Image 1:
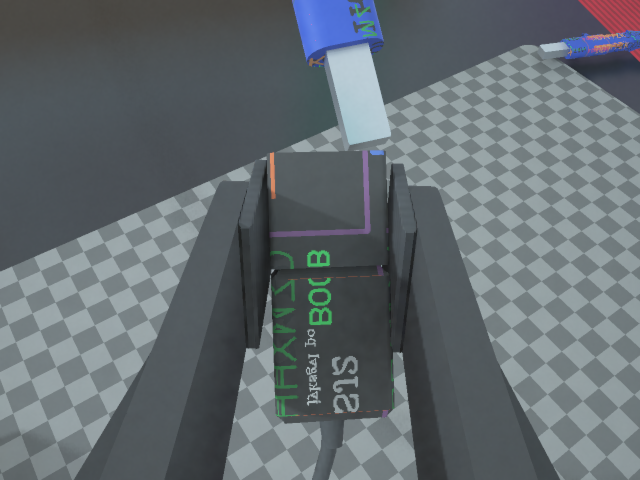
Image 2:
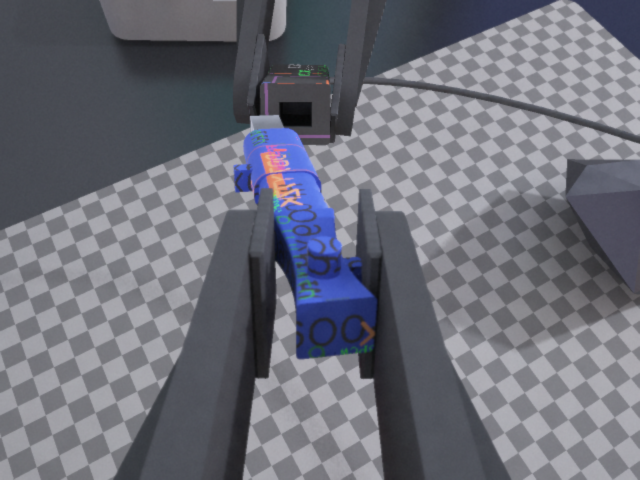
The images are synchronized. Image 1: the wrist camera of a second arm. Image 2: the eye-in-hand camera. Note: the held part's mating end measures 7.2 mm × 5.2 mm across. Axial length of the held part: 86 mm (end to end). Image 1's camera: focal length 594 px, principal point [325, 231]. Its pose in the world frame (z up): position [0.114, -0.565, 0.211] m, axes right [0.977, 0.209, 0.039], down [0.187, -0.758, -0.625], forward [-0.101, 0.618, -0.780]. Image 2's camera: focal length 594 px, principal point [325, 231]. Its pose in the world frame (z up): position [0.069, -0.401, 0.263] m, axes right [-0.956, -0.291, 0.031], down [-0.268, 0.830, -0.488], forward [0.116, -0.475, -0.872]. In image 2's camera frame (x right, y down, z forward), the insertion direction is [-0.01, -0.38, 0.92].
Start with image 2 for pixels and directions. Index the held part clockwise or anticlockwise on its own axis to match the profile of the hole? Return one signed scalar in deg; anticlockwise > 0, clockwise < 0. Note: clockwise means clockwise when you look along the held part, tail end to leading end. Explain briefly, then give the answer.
Across its leading end, its midline runs from [250, 125] to [278, 124]
Matched to the hole, that would run from [250, 125] to [278, 124]
So it's rolled about 0°
So: 0
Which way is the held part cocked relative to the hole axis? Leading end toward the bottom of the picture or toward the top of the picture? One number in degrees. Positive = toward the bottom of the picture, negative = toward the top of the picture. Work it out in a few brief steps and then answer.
Leading end at [264, 124]
50 mm back along its center line: [294, 210]
If it were straight, that would be at [241, 185]
The difference has a component of 27.4 px toward the bottom of the picture
At about 5.24 px/mm, that's 27.4 / 5.24 = 5.2 mm
Its tail end leans asin(5.2 / 50) = 6° that way, so its leading end points toward the top of the picture
So: -6
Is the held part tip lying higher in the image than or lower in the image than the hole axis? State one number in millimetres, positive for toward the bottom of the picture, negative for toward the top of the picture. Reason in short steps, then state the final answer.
Leading end at [264, 124], hole at [295, 114]
Gap along the axis ≈ 2.4 mm
Pushed straight in, it lands at [265, 122]
Its miss has a component of 8.1 px toward the bottom of the picture
Scale that way ≈ 3.85 px/mm
Offset = 8.1 / 3.85 = 2.1 mm
So: 2.1
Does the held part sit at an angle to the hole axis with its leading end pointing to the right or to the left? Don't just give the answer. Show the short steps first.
Leading end at [264, 124]
50 mm back along its center line: [294, 210]
If it were straight, that would be at [241, 185]
The difference has a component of 51.8 px to the right
At about 5.54 px/mm, that's 51.8 / 5.54 = 9.4 mm
Its tail end leans asin(9.4 / 50) = 11° that way, so its leading end points to the left
So: Left
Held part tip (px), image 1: [368, 144]
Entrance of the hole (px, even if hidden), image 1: [322, 158]
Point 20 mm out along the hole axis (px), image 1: [318, 35]
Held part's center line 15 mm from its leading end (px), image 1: [346, 59]
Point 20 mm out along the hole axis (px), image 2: [292, 132]
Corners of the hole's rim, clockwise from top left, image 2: [279, 102], [311, 102], [311, 126], [279, 126]
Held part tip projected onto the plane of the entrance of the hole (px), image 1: [368, 159]
